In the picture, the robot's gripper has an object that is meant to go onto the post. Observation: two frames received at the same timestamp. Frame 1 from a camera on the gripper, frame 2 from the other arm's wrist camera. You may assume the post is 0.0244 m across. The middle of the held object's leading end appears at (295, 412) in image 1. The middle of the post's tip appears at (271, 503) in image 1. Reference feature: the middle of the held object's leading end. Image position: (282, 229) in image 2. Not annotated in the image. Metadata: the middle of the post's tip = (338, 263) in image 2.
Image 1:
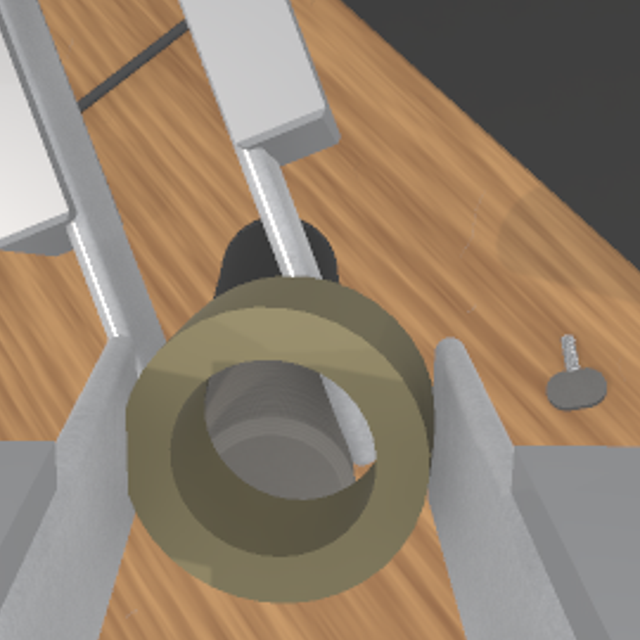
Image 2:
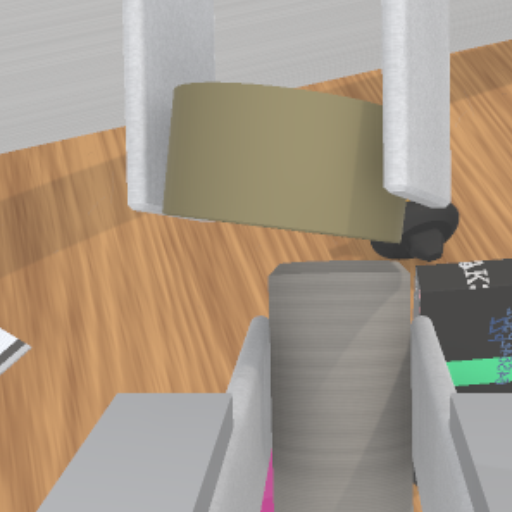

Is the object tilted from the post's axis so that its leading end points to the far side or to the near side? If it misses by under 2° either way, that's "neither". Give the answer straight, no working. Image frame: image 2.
far side
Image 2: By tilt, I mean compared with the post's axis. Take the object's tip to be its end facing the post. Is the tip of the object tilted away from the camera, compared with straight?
Yes
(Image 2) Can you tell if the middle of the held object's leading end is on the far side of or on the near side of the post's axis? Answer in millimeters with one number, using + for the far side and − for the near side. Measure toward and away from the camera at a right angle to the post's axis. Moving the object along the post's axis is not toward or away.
-12.5
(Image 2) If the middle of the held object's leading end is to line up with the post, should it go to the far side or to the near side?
far side
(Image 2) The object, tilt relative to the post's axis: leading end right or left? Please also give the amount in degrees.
8° left
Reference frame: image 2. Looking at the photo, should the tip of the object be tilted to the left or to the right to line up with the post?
To the right.
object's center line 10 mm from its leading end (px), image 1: (283, 436)
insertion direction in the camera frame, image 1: [0.00, -0.29, 0.96]
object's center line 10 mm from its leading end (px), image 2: (289, 165)
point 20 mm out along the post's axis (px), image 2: (336, 145)
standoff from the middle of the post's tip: 5.0 mm
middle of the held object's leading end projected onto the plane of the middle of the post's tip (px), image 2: (283, 260)
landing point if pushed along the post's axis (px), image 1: (295, 401)
